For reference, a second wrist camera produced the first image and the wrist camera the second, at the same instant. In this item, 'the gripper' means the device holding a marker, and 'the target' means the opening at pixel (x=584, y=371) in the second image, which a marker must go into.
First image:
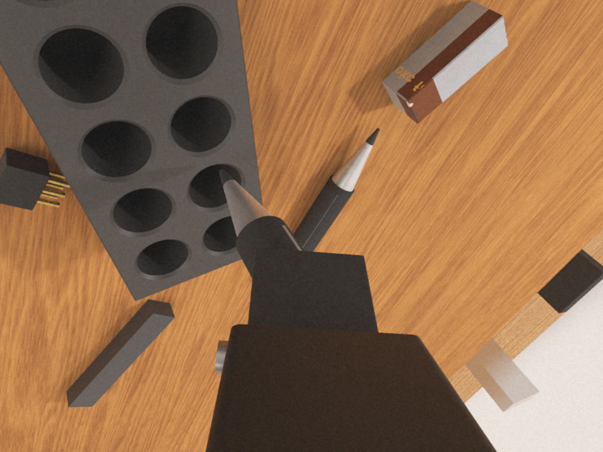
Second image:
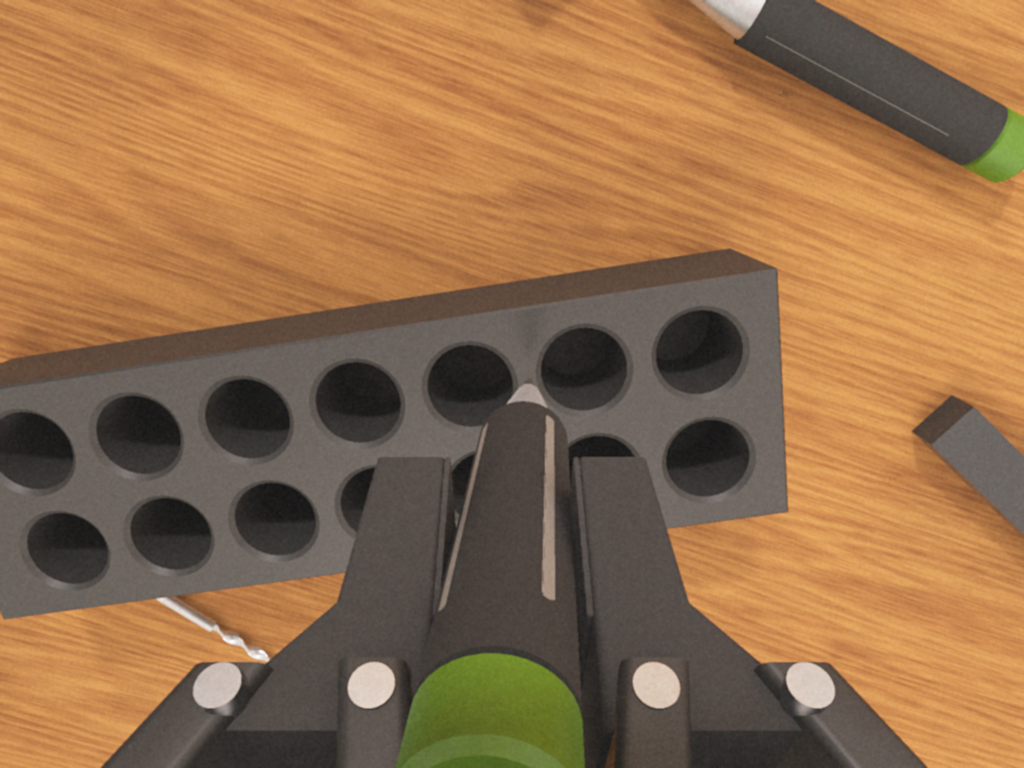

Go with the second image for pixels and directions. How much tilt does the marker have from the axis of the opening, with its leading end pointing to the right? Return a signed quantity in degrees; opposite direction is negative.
3
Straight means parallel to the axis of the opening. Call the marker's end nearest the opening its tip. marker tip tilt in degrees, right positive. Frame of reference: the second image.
3
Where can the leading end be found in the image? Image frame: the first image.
(221, 171)
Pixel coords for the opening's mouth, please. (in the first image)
(216, 188)
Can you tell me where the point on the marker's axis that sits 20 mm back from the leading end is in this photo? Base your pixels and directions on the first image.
(242, 206)
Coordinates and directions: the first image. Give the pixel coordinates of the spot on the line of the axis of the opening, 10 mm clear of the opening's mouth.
(226, 205)
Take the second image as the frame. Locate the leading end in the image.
(529, 381)
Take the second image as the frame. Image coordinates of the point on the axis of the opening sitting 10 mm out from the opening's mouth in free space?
(589, 384)
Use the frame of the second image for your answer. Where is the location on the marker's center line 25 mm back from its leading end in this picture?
(525, 421)
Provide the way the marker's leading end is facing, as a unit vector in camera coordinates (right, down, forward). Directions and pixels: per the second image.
[0.06, -0.30, 0.95]
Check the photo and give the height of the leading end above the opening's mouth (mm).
6.7
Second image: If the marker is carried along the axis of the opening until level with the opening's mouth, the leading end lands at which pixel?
(528, 372)
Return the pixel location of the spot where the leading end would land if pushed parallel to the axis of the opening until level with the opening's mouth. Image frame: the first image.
(215, 160)
